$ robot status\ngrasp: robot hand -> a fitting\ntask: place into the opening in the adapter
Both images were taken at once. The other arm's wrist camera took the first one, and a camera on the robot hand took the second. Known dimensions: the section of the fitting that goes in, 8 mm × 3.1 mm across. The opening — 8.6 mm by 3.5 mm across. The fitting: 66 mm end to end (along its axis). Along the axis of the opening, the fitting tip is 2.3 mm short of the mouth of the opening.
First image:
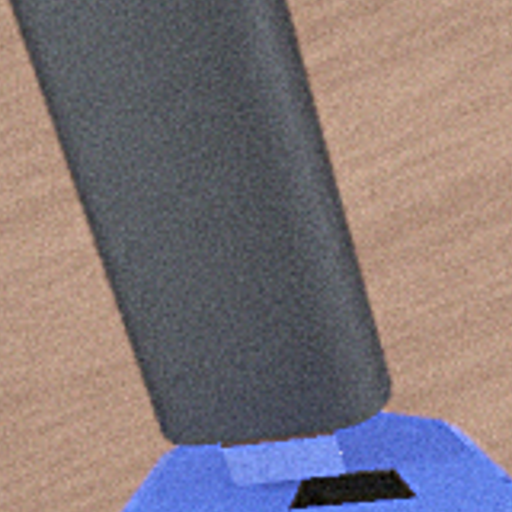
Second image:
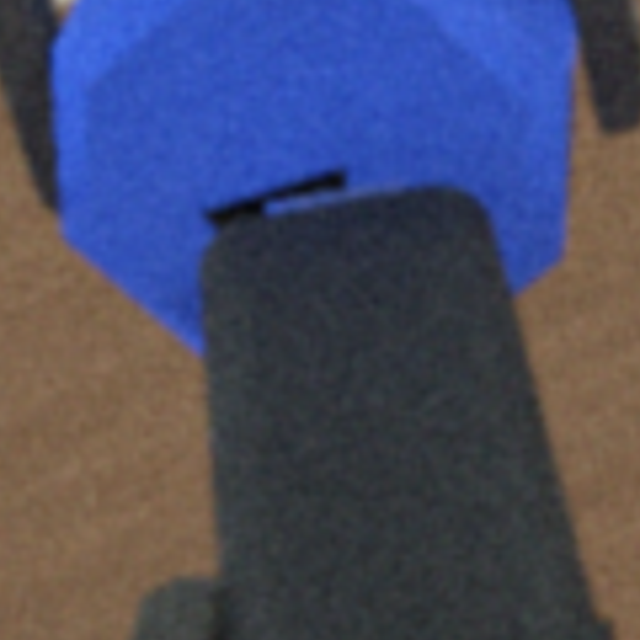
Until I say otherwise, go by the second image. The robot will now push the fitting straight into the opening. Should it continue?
No. Swing the fitting's tail end 10° left and 6° farther from the camera, pivoting on its tip. Twist it 14° counterclockwise, as seen from its tail end. Shift the fitting 0.30 cm left and 0.23 cm farther from the camera. Then slide it straight in.
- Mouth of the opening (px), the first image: (351,487)
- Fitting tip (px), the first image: (294,466)
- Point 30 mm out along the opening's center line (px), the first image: (332,92)
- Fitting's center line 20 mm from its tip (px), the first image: (216,216)
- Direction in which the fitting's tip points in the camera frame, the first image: [0.19, 0.86, 0.47]
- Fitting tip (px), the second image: (340,214)
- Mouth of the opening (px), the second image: (284,216)
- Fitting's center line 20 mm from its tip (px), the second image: (370,396)
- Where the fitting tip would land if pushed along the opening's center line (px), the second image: (345,193)
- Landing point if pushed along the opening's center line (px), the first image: (296,494)
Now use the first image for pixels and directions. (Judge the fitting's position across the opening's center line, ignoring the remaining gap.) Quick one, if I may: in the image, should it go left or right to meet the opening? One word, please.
right
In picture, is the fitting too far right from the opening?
No
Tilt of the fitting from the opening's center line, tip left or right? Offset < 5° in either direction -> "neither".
Right
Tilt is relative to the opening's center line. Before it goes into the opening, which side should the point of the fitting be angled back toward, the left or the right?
It should be angled back toward the left.
